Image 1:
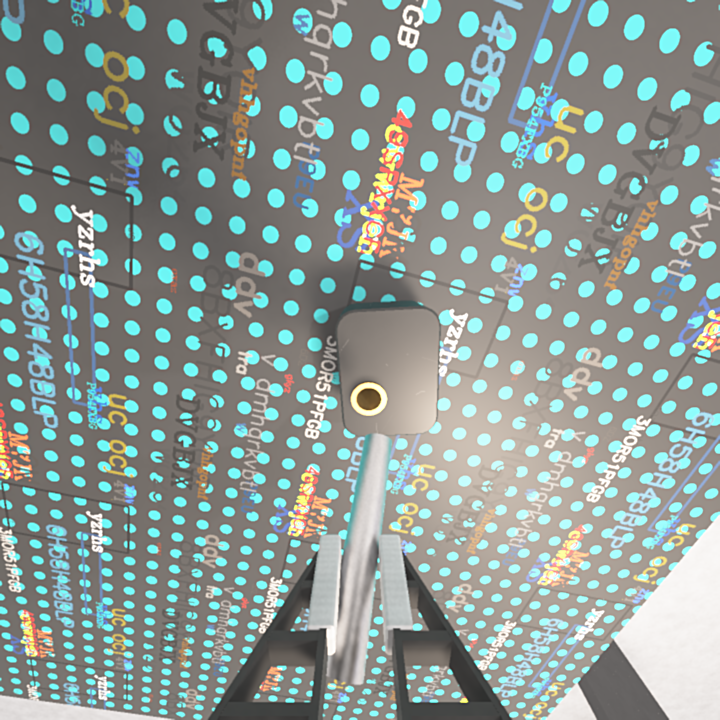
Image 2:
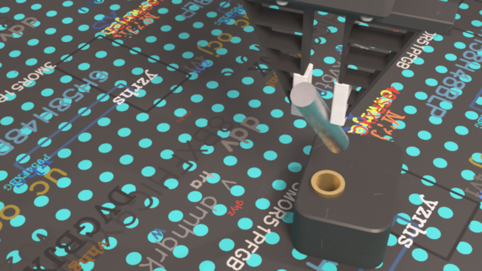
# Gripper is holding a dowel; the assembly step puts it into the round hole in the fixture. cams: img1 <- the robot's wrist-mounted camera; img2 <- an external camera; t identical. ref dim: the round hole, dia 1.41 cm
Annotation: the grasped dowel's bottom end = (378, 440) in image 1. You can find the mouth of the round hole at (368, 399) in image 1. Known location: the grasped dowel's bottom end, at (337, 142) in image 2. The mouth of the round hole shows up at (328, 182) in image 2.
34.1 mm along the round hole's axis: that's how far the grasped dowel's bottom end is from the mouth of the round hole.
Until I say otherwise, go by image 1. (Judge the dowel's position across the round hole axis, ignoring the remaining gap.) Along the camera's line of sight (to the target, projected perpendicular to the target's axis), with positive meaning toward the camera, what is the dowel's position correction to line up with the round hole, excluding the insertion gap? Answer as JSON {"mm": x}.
{"mm": 2.7}
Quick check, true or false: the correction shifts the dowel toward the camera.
True
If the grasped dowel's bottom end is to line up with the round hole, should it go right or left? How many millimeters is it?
2.7 mm left
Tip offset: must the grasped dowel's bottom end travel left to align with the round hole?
yes
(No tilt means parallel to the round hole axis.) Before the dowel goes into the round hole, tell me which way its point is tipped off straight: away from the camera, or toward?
Toward
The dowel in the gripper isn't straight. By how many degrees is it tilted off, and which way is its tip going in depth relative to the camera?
30°, tip toward the camera
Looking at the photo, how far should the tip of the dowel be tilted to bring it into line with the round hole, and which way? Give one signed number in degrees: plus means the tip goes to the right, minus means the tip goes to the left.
-14°
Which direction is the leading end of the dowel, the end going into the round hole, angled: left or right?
right
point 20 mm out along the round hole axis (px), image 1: (370, 418)
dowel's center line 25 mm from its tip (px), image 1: (368, 504)
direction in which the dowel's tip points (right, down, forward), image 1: [0.19, -0.74, 0.65]
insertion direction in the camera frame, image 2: [0.01, 0.73, 0.68]
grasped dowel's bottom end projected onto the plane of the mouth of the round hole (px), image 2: (332, 186)
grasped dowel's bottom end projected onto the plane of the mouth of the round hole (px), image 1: (374, 403)
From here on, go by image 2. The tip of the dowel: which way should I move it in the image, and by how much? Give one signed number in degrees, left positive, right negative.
15°
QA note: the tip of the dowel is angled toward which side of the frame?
Right
